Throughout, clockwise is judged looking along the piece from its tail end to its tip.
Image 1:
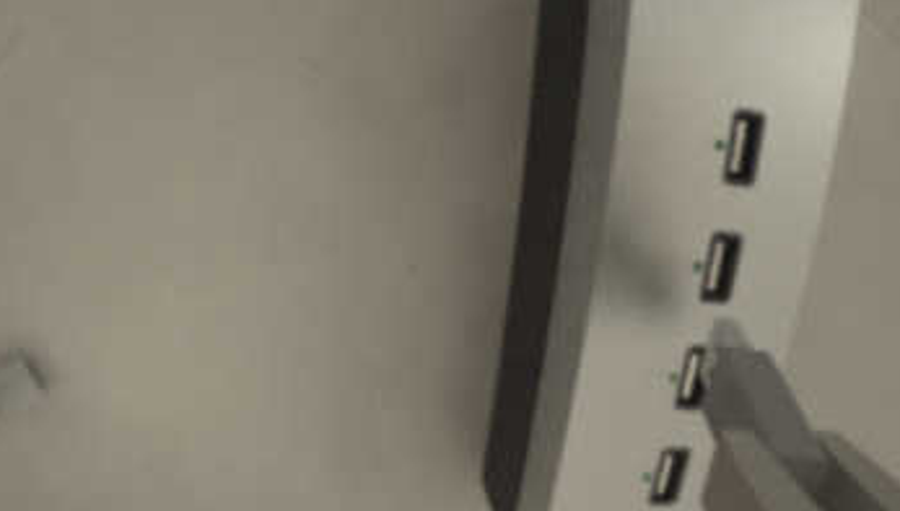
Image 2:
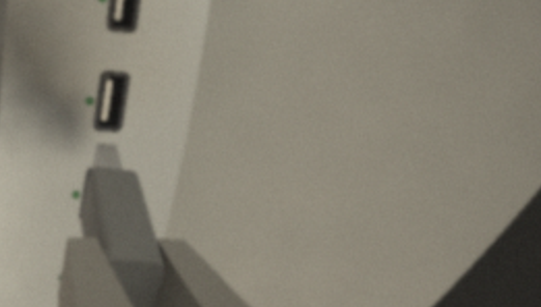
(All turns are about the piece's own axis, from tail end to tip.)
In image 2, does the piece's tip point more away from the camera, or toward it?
away
